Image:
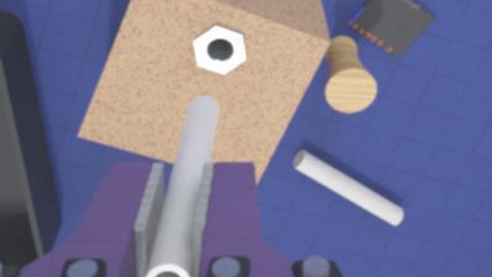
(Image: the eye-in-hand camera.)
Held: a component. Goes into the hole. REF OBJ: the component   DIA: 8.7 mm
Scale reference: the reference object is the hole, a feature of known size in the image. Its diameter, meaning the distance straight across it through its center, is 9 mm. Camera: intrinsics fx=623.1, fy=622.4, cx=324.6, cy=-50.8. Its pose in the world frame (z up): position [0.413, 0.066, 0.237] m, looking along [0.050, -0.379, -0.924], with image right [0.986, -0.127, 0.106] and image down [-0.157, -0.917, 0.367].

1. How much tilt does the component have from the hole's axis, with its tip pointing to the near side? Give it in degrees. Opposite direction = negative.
-5

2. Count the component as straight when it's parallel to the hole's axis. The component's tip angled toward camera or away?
away

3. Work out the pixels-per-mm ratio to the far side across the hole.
2.5

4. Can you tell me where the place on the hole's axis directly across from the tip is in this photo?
[213, 118]

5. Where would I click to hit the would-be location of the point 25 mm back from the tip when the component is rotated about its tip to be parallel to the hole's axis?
[196, 169]

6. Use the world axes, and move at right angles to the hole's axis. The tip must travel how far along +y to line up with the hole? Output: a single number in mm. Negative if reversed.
-3.7

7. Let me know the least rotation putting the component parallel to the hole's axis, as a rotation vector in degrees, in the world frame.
[6, 1, 0]

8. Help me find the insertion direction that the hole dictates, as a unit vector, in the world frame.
[0.00, 0.00, -1.00]

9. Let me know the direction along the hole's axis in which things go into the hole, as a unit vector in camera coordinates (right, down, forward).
[-0.11, -0.37, 0.92]

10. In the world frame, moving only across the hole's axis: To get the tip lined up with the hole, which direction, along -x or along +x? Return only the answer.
+x

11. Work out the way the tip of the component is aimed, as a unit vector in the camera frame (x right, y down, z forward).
[-0.08, -0.28, 0.96]

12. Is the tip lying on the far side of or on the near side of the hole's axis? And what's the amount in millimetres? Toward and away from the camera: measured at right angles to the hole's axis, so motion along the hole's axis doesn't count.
3.0 mm to the near side

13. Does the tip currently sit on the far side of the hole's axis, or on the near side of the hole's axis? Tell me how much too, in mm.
3.0 mm to the near side

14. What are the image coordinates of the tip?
[203, 108]

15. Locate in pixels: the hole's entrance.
[220, 50]

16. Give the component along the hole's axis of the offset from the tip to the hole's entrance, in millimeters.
37.8

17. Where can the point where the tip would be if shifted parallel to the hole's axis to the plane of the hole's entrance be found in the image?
[212, 42]
